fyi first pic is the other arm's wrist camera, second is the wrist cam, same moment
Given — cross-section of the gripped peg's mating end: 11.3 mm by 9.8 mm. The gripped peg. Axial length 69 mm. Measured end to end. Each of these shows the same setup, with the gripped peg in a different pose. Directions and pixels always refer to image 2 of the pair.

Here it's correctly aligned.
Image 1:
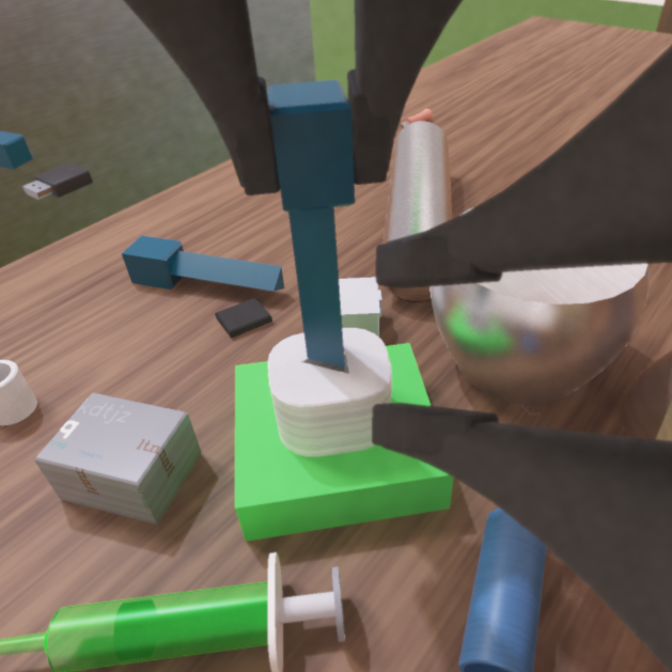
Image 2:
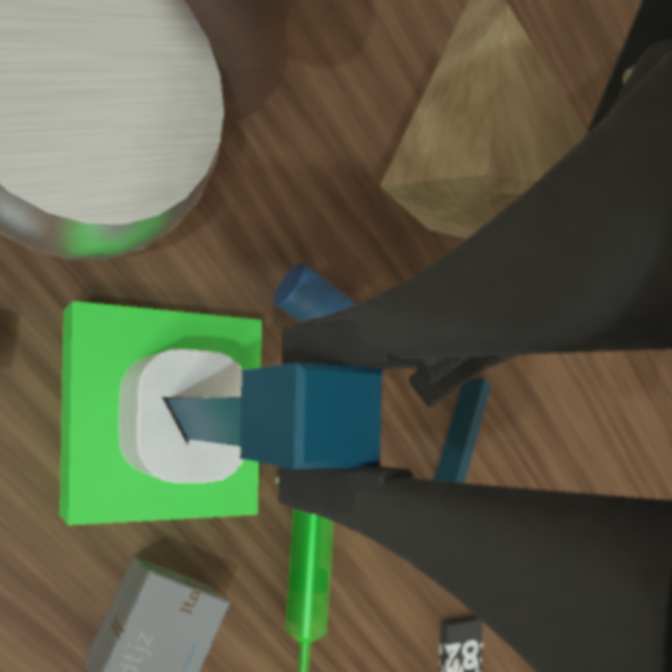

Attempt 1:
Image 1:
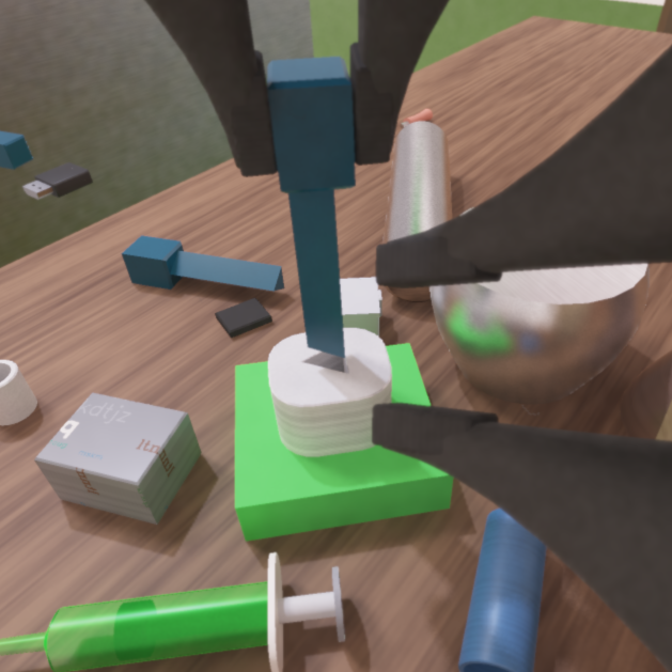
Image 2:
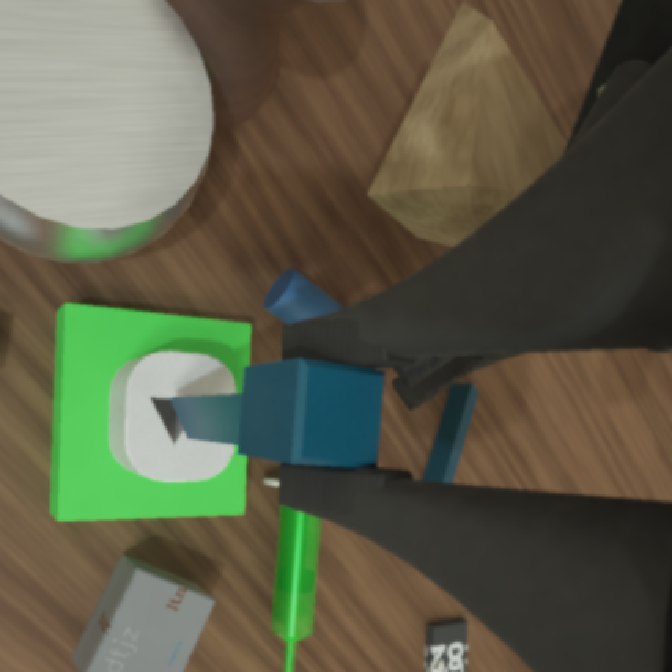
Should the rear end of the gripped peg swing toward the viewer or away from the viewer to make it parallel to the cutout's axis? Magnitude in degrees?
0 degrees
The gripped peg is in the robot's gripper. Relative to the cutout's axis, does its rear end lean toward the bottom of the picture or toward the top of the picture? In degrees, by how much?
0 degrees
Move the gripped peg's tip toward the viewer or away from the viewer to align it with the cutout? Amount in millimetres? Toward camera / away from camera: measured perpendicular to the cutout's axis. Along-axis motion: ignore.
toward, 1.6 mm
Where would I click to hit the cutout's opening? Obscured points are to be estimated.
(175, 413)
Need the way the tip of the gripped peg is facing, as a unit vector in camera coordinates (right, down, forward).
[-0.45, -0.02, 0.89]

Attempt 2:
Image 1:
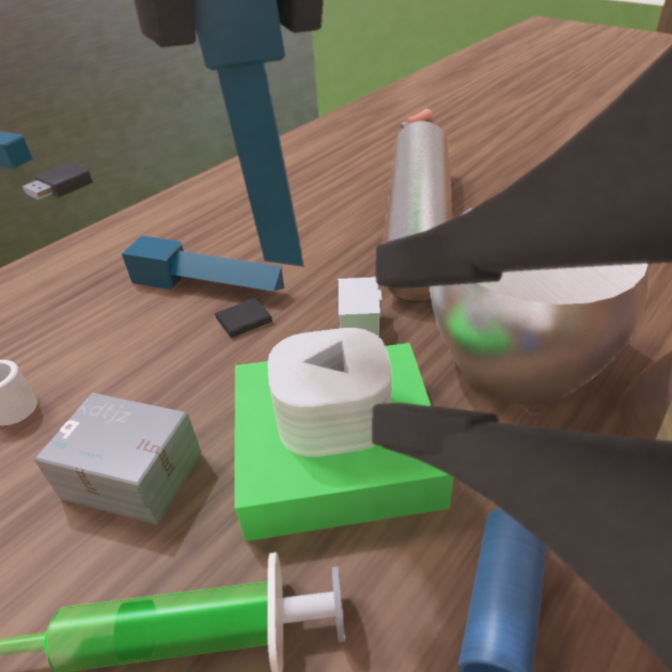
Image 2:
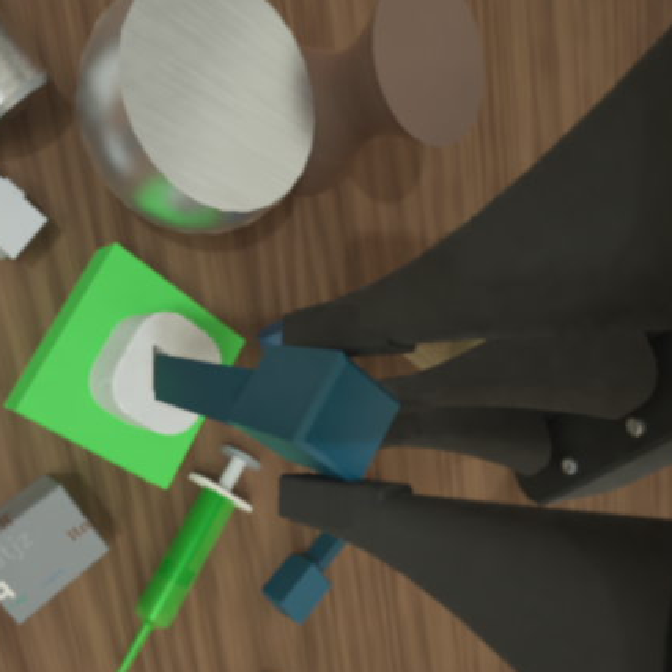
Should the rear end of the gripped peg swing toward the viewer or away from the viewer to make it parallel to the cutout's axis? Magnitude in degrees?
away, 2 degrees
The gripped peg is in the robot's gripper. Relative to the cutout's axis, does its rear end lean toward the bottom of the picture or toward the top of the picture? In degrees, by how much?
down, 3 degrees
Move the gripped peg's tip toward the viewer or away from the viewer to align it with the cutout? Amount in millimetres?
away, 12.3 mm
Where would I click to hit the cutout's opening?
(166, 368)
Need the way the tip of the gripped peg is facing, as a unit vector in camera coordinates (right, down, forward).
[-0.54, -0.16, 0.83]
